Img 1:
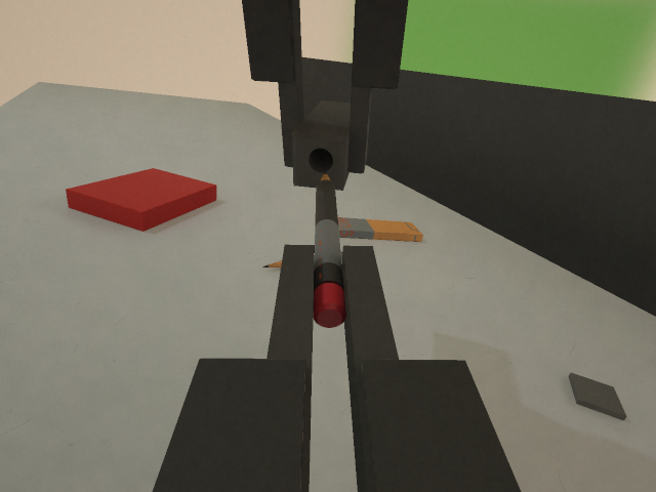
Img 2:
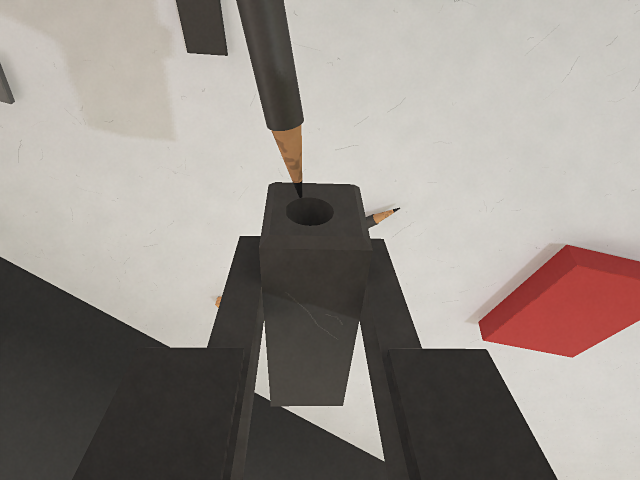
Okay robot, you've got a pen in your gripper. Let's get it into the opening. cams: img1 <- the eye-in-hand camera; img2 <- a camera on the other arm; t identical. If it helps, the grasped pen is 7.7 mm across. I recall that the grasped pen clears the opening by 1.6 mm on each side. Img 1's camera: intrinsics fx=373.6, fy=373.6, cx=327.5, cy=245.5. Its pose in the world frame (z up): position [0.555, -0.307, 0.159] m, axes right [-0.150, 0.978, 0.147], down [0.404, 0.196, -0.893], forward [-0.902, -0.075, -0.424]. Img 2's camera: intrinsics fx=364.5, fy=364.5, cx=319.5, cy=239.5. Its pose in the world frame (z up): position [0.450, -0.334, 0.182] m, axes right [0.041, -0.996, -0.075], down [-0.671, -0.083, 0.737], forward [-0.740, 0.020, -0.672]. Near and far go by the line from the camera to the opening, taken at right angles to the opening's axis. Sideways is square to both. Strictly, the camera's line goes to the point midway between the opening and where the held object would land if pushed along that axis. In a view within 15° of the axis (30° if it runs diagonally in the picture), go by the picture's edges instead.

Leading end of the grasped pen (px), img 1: (325, 172)
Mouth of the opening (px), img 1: (320, 160)
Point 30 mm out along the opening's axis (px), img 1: (305, 187)
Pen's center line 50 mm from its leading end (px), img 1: (326, 226)
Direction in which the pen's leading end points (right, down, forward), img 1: [-0.02, -0.52, 0.85]
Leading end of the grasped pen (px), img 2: (300, 196)
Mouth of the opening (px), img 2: (309, 210)
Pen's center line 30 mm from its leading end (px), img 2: (272, 60)
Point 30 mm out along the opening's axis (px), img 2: (315, 67)
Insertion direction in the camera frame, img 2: [-0.05, 0.77, 0.64]
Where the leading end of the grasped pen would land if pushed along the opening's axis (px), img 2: (300, 197)
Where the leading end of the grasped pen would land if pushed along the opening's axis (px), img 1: (325, 172)

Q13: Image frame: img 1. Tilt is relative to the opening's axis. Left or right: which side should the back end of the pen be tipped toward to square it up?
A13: Left

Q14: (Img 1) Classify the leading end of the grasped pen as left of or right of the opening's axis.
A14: Right

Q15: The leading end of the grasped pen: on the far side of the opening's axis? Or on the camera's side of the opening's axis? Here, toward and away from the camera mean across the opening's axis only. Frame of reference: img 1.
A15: Far side

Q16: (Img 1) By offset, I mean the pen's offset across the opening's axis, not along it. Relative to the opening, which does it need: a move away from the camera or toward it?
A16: toward

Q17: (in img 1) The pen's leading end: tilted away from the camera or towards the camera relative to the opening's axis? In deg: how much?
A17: Away, 5.6°

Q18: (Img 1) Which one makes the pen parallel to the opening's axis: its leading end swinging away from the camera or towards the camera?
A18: Towards

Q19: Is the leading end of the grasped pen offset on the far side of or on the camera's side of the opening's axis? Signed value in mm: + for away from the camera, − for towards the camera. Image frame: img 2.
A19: 5.3

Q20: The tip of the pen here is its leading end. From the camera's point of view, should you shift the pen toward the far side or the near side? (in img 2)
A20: The near side
